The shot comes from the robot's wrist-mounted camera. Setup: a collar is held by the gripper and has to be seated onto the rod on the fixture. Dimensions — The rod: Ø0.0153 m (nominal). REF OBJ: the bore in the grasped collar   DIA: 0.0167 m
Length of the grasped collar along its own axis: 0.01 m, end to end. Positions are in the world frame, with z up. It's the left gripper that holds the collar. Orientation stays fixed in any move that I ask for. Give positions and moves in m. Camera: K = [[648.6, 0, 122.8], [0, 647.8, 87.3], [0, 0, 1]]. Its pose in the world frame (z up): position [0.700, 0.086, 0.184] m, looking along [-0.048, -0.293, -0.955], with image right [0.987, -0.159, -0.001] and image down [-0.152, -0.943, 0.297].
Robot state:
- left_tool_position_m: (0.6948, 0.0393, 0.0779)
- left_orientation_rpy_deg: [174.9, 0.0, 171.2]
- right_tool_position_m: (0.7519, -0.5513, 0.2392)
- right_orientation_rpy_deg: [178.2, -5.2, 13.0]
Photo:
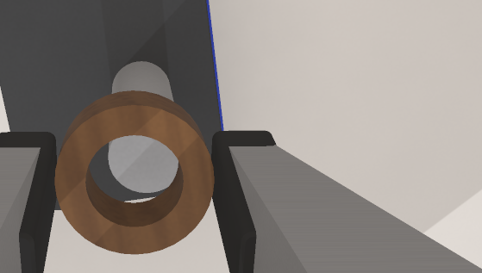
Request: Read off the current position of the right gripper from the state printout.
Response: (0.7519, -0.5513, 0.2392)
